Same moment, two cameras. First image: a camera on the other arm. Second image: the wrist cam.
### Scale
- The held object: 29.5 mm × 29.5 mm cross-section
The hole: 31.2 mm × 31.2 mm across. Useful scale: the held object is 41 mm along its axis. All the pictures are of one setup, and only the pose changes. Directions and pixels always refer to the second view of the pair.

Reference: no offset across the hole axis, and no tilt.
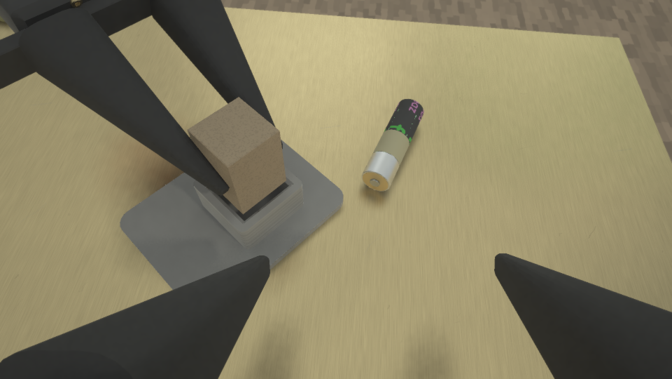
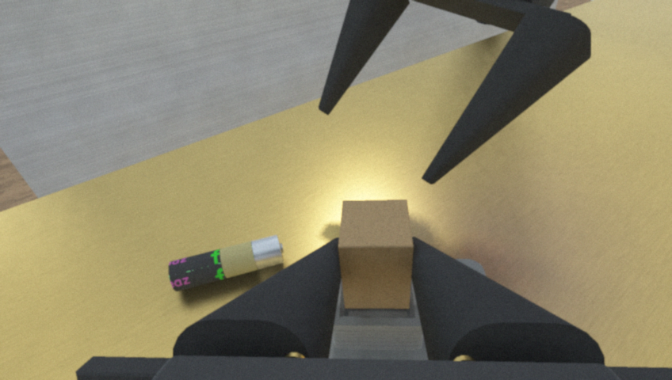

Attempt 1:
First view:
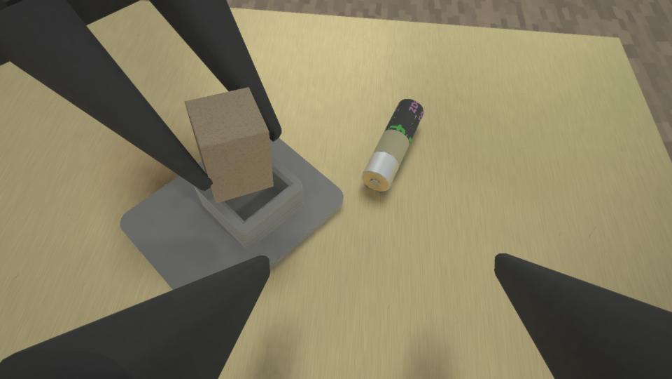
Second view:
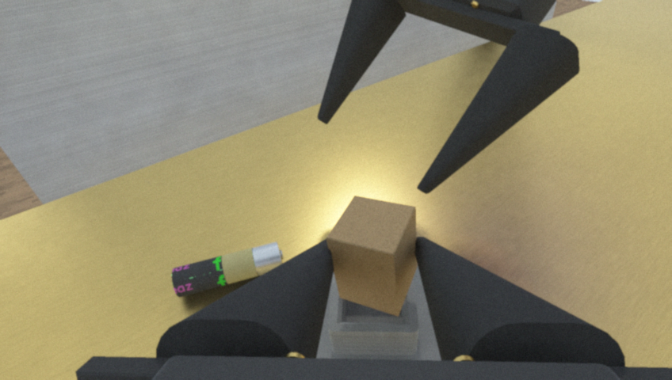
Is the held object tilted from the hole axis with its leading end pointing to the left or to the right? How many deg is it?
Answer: 4° right

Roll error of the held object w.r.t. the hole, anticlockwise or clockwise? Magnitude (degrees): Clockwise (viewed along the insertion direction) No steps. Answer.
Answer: 22° clockwise

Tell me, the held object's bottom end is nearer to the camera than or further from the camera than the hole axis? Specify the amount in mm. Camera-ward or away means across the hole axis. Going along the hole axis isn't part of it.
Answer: 2.0 mm nearer
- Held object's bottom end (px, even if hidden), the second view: (379, 282)
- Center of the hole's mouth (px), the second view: (372, 293)

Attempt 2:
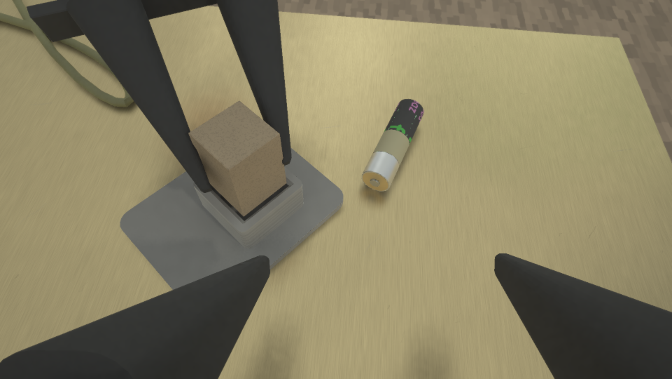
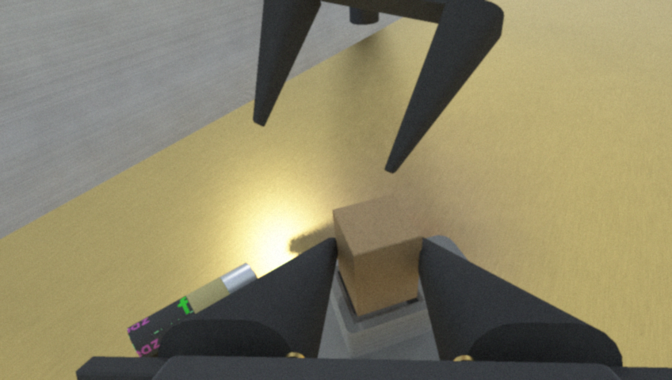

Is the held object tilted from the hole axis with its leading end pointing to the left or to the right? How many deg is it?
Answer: 0°

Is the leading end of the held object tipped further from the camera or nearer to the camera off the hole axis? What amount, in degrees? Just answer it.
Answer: 0°

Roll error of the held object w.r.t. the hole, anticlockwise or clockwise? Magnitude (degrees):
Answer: 0°

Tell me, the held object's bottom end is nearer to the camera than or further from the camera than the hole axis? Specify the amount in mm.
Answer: 0.0 mm
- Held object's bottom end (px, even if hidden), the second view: (376, 282)
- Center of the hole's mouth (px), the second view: (376, 283)

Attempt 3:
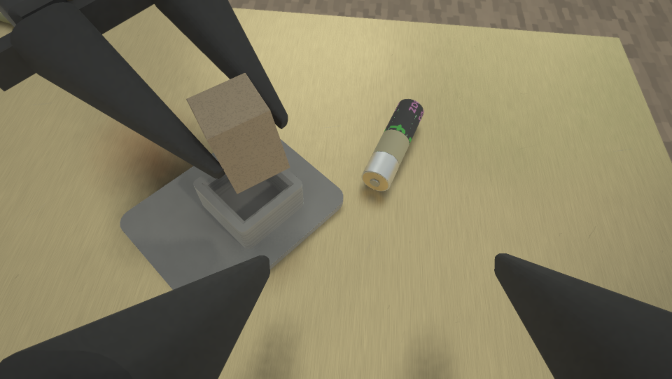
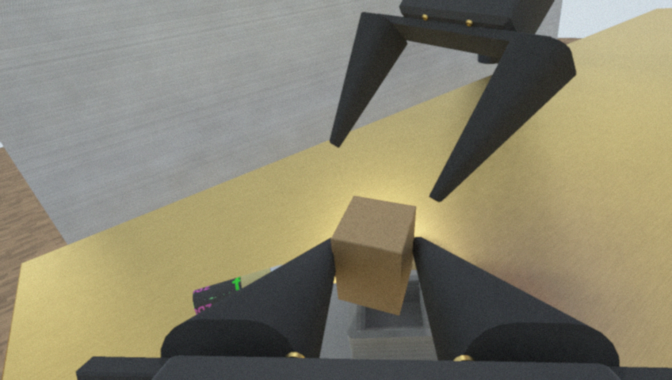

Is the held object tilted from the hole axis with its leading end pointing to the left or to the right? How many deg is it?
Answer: 4° left

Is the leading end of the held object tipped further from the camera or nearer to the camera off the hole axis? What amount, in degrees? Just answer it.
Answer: 8° further

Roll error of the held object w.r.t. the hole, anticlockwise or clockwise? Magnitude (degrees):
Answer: 17° clockwise

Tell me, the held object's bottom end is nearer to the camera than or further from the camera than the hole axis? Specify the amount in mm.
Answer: 0.1 mm further
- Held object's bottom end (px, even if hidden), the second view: (376, 282)
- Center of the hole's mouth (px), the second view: (391, 301)

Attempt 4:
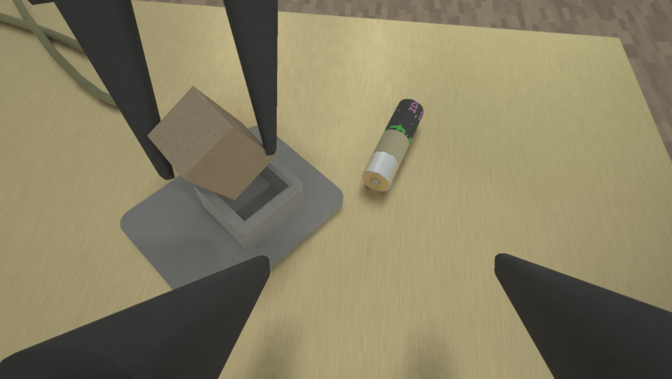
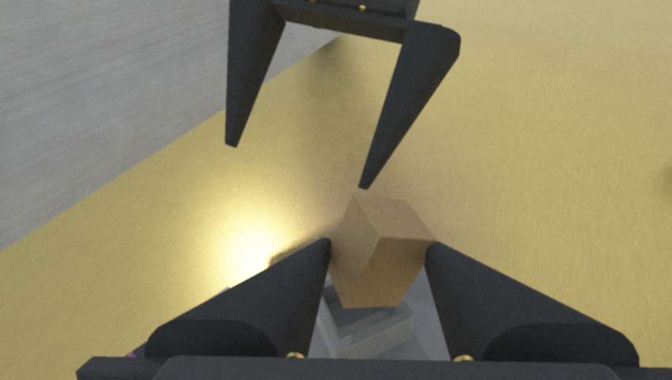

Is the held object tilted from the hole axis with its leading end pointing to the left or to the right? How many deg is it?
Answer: 24° left

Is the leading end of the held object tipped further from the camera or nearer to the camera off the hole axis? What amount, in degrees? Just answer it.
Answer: 10° nearer

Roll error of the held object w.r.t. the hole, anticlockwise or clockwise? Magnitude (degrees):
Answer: 4° clockwise

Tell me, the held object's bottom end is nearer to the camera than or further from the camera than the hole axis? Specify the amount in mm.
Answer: 3.5 mm nearer
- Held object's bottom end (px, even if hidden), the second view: (359, 283)
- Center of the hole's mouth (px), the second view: (357, 298)

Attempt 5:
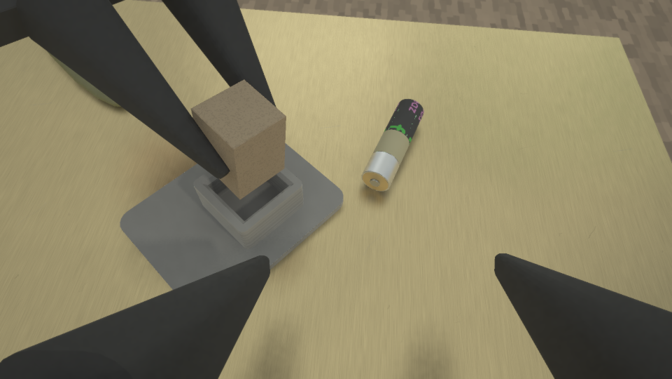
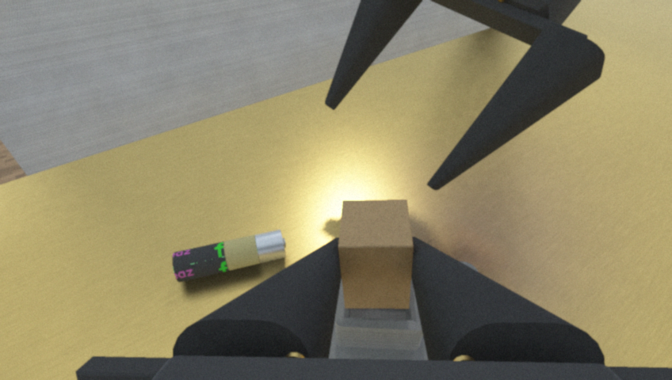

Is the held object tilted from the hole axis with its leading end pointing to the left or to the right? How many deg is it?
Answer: 5° right

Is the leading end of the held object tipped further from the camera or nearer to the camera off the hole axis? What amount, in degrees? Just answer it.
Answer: 3° nearer

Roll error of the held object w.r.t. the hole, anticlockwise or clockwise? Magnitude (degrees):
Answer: 0°

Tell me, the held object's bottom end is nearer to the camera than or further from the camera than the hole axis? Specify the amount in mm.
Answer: 3.6 mm nearer
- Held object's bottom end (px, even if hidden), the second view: (376, 282)
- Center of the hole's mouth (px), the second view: (379, 289)
